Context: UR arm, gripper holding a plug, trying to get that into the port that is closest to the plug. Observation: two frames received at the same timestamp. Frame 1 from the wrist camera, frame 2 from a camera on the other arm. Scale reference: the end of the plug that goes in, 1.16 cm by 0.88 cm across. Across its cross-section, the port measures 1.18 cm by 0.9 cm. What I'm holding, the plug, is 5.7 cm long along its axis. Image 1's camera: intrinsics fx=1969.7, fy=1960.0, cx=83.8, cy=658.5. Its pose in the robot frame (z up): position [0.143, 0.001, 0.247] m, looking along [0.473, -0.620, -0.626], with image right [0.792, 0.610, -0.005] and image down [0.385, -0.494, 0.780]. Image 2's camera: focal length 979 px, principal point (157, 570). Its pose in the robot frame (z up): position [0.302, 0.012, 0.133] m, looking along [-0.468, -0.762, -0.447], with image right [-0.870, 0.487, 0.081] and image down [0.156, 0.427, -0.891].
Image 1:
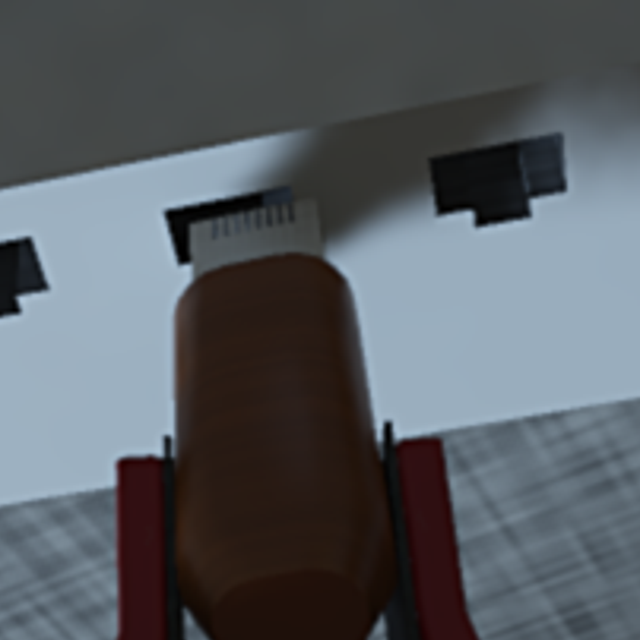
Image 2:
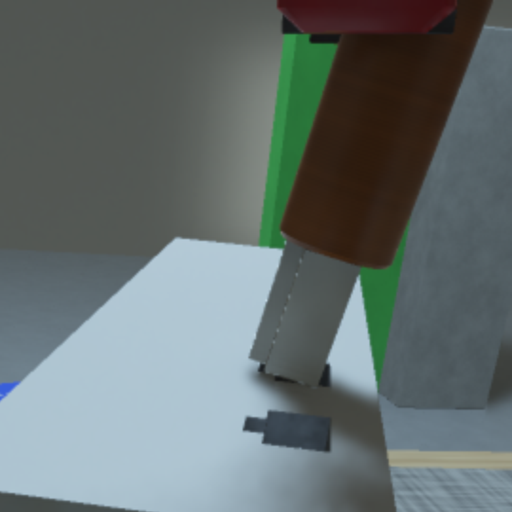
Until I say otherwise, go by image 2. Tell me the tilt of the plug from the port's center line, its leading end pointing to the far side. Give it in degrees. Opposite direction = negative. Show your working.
If it were straight, the plug would be seen about 76° from end-on
It's seen about 75° from end-on
Its rear end leans 76 - 75 = 1° to the near side, so its leading end points to the far side
Answer: 1
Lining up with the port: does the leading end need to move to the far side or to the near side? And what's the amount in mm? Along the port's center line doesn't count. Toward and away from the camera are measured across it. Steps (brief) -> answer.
Image 2: leading end at (291, 367), port at (303, 371)
Image 1: leading end at (259, 241), port at (232, 226)
Let g be the gap along the axis, d the offset away from image 2's camera, and s the offset to the right in image 2
s ≈ -1.5 mm
In image 2 it looks 0.3 mm out along the axis: 0.97 g + 0.25 d = 0.3
In image 1 it looks 2.3 mm across the axis (right is positive): -0.99 d - 0.13 s = 2.3
Solving: g = 0.9 mm, d = -2.1 mm
Answer: Far side, 2.1 mm
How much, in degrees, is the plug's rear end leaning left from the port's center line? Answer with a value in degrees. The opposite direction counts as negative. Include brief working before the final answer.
Leading end at (291, 367)
30 mm back along its center line: (381, 111)
If it were straight, that would be at (330, 100)
The difference has a component of 52.8 px right
At about 9.17 px/mm, that's 52.8 / 9.17 = 5.8 mm
Its rear end leans asin(5.8 / 30) = 11° that way, so its leading end points left
Answer: -11
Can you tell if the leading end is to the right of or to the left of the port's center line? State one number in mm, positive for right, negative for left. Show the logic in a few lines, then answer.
Leading end at (291, 367), port at (303, 371)
Gap along the axis ≈ 0.9 mm
Pushed straight in, it lands at (290, 374)
Its miss has a component of 12.3 px left
Scale that way ≈ 8.01 px/mm
Offset = 12.3 / 8.01 = 1.5 mm
Answer: -1.5
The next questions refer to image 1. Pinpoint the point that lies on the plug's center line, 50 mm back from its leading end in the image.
(286, 568)
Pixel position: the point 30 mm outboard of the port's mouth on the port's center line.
(248, 457)
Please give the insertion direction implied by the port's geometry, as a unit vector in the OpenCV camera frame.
[0.00, -0.78, 0.63]
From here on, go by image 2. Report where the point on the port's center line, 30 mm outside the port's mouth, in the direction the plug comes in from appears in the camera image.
(342, 110)
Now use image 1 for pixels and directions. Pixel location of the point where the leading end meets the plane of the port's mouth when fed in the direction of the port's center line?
(258, 234)
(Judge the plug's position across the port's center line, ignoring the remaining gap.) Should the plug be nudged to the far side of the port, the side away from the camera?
No
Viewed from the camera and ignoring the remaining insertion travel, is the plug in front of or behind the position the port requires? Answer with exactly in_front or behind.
behind
